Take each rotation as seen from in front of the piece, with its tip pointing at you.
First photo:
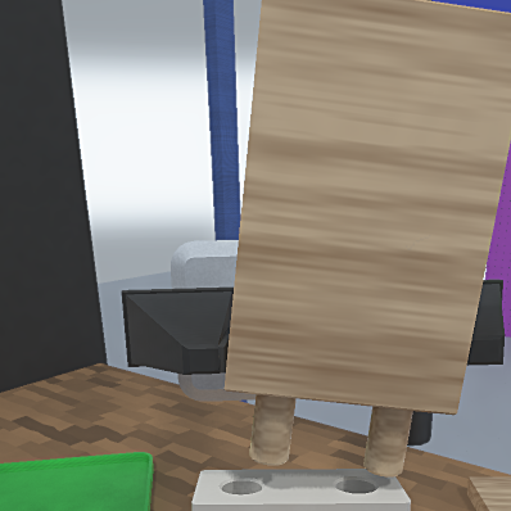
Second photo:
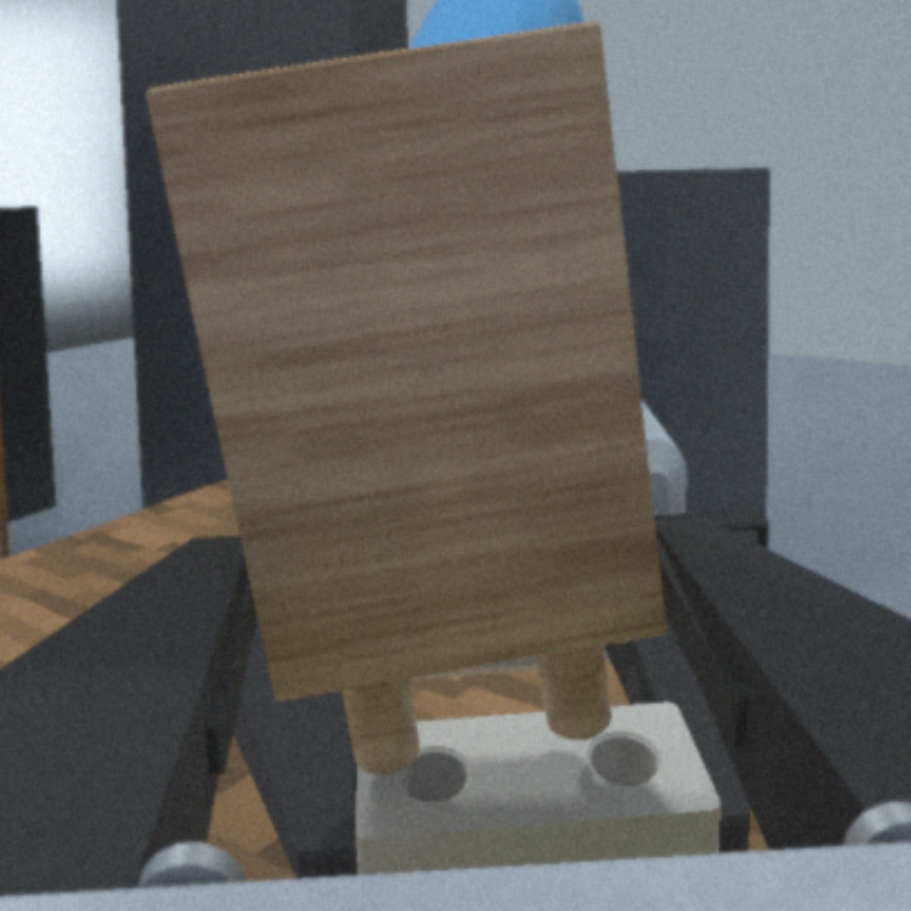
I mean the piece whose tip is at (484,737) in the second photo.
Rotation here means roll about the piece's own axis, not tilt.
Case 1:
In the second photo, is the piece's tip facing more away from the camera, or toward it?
away
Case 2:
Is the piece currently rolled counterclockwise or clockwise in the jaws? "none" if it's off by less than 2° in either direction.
none
